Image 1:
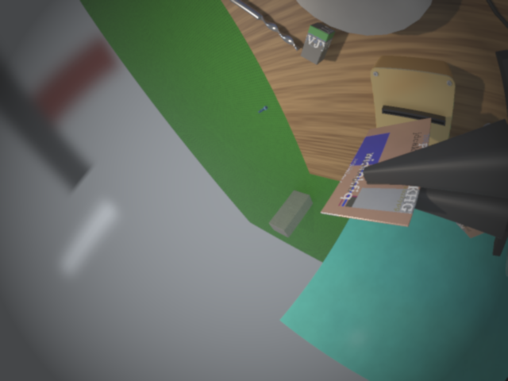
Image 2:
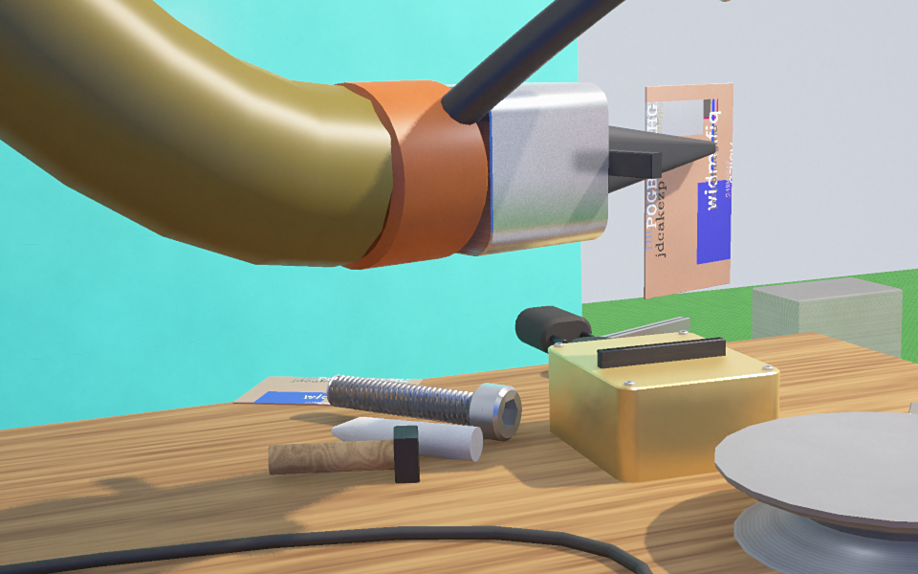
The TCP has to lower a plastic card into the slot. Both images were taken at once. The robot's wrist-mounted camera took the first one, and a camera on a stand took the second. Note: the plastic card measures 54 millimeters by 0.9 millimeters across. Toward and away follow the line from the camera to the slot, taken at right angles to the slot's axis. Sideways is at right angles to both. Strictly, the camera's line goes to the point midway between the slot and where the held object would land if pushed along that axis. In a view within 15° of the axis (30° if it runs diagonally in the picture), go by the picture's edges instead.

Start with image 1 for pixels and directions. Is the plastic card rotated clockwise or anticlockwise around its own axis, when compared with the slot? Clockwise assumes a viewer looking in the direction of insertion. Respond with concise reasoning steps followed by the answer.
Across its tip, its midline runs from (371, 129) to (429, 118)
Matched to the slot, that would run from (367, 118) to (430, 131)
So it's rolled about 23° anticlockwise
=> anticlockwise
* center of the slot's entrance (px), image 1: (413, 116)
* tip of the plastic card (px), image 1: (398, 124)
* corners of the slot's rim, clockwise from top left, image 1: (383, 110), (443, 122), (443, 124), (383, 112)
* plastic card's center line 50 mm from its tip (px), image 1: (381, 169)
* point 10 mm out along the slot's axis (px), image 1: (412, 123)
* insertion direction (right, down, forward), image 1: [0.63, -0.72, 0.30]
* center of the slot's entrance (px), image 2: (662, 344)
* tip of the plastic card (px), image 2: (688, 291)
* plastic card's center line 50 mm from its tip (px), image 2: (689, 172)
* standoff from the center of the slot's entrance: 22.9 mm
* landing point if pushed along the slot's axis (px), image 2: (688, 344)
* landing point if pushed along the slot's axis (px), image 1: (402, 109)
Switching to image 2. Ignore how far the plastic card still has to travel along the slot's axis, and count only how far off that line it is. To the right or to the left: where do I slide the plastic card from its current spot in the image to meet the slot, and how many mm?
To the left, 11.0 mm
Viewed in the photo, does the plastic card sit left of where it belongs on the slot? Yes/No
No
